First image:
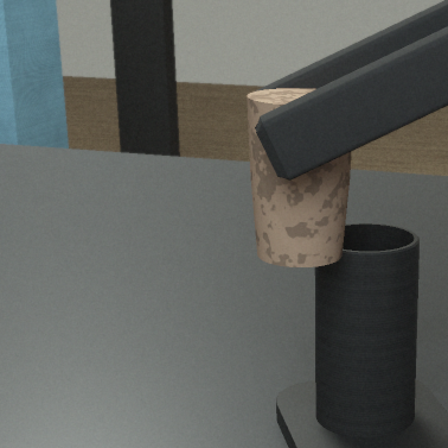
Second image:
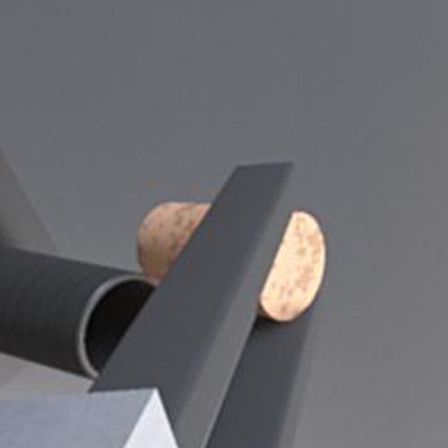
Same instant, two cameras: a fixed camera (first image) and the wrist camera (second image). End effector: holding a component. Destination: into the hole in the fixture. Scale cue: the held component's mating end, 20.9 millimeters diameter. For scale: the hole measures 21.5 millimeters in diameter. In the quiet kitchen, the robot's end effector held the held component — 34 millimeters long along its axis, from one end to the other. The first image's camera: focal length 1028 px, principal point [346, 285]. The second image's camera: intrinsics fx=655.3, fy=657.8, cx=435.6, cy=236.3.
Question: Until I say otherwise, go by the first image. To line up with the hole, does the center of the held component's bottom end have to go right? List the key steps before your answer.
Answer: Leading end at [299, 254], hole at [367, 237]
Gap along the axis ≈ 0.3 mm
Pushed straight in, it lands at [299, 255]
Its miss has a component of 67.3 px left
Scale that way ≈ 4.49 px/mm
Offset = 67.3 / 4.49 = 15.0 mm
Answer: Yes
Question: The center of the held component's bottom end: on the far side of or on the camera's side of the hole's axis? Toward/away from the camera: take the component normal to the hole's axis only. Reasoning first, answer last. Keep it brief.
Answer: The first image: leading end at [299, 254], hole at [367, 237]
The second image: leading end at [169, 243], hole at [127, 328]
Let g be the gap along the axis, d the offset away from the first image's camera, and s the offset to the right in the first image
s ≈ -15.0 mm
In the first image it looks -3.8 mm out along the axis: 0.96 g + 0.29 d + 0.01 s = -3.8
In the second image it looks -20.2 mm across the axis (down is positive): 0.78 d + 0.63 s = -20.2
Solving: g = 0.4 mm, d = -13.8 mm
Answer: Camera's side
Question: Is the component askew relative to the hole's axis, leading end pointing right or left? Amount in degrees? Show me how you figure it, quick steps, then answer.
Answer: Leading end at [299, 254]
30 mm back along its center line: [300, 115]
If it were straight, that would be at [298, 115]
The difference has a component of 2.7 px right
At about 4.84 px/mm, that's 2.7 / 4.84 = 0.6 mm
Its back end leans asin(0.6 / 30) = 1° that way, so its leading end points left
Answer: Left, 1 deg
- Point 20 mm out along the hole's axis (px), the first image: [368, 150]
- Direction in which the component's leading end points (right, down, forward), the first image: [-0.02, 0.94, 0.33]
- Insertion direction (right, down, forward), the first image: [0.00, 0.94, 0.33]
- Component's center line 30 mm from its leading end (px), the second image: [277, 263]
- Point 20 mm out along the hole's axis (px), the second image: [200, 346]
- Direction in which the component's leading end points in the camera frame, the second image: [-0.91, -0.14, 0.40]
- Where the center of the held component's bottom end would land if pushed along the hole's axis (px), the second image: [168, 243]
